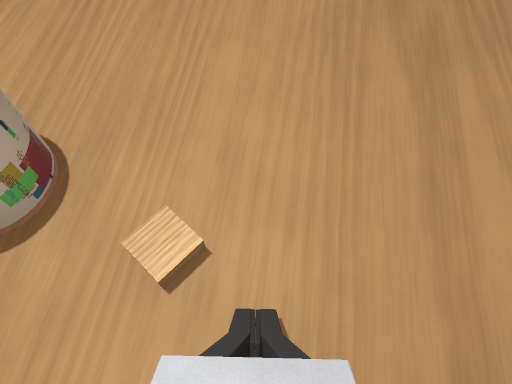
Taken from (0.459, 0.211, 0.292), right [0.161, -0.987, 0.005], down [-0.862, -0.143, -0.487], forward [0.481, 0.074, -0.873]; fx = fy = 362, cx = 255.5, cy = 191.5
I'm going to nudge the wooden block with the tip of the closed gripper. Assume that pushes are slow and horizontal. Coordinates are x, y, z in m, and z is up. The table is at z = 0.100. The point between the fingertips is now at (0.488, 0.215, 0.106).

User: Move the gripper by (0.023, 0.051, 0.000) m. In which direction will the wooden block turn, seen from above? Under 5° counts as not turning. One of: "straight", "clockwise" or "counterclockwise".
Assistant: clockwise
